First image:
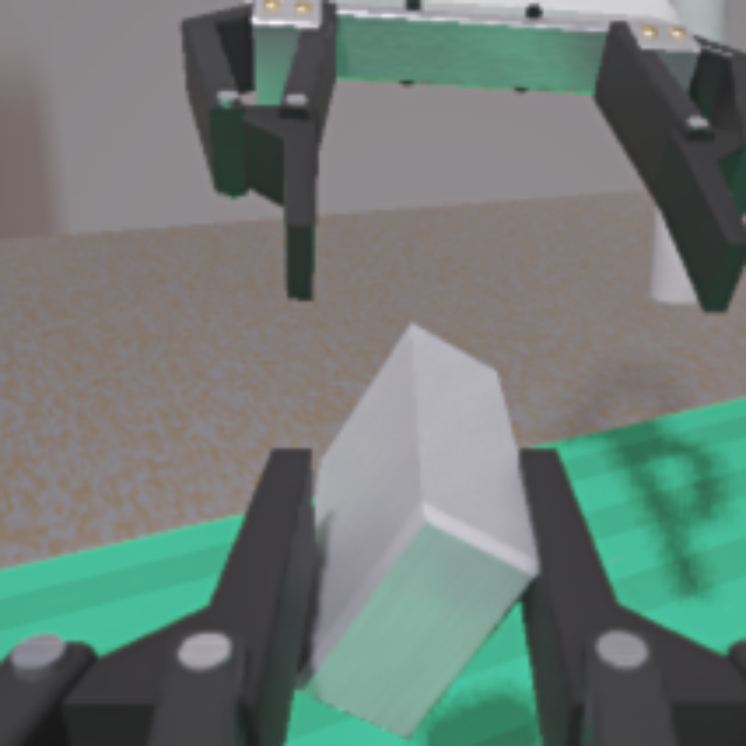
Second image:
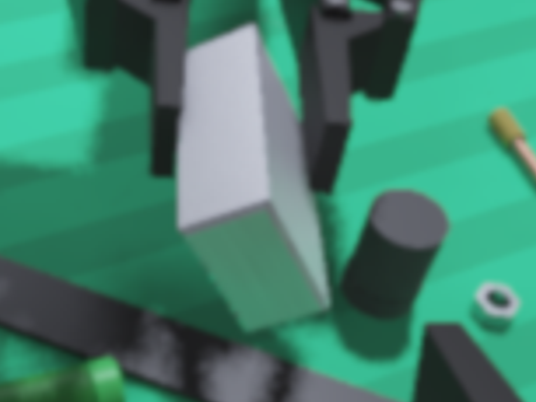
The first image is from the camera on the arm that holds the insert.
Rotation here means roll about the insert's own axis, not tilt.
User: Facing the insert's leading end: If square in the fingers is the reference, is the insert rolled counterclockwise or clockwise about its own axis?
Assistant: Counterclockwise
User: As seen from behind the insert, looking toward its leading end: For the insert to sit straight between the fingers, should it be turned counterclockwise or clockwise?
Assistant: Counterclockwise
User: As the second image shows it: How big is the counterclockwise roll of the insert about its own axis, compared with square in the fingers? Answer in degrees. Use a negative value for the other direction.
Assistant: 31.5
